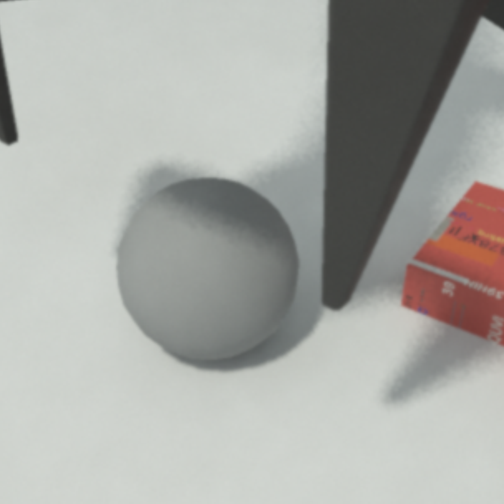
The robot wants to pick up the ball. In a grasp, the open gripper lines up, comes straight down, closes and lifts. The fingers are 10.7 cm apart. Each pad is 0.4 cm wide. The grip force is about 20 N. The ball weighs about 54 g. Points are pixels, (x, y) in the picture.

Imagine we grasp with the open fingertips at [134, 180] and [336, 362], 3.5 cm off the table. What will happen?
It's held firmly, and lifts cleanly.
